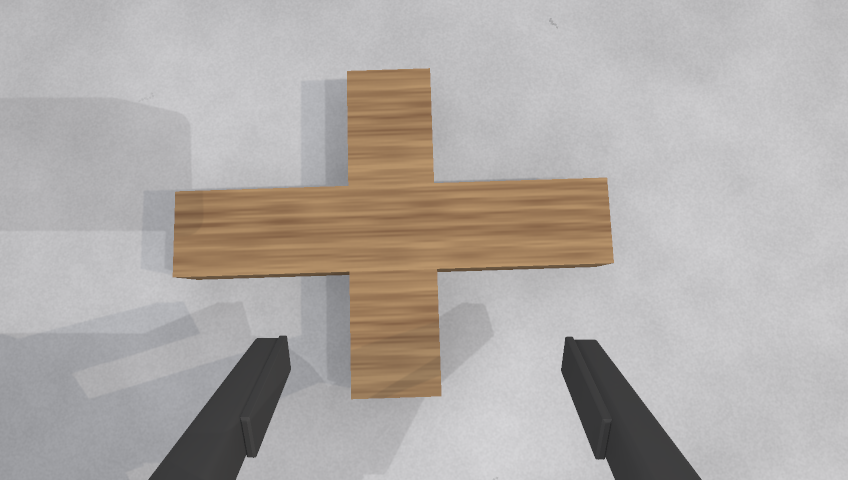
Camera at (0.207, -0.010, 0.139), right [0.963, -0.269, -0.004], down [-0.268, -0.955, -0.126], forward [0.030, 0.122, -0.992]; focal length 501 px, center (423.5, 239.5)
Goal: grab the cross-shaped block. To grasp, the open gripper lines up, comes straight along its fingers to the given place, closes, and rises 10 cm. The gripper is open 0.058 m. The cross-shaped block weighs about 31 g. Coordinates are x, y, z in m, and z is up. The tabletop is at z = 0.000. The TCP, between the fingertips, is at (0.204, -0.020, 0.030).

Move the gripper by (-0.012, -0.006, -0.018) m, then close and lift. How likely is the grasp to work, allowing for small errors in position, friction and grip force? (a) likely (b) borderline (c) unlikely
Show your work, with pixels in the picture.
Open fingertips: (269, 382) and (505, 383)
Their height above the table: 0.013 m
Way in: clear.
The fingers overlap it by 0.003 m from their tips.
Width at the pads: 0.021 m
Once gripped, the pads press on it head-on.
Weight: about 31 g
Center of mass: (393, 230)
The pads can hold that.
Answer: a
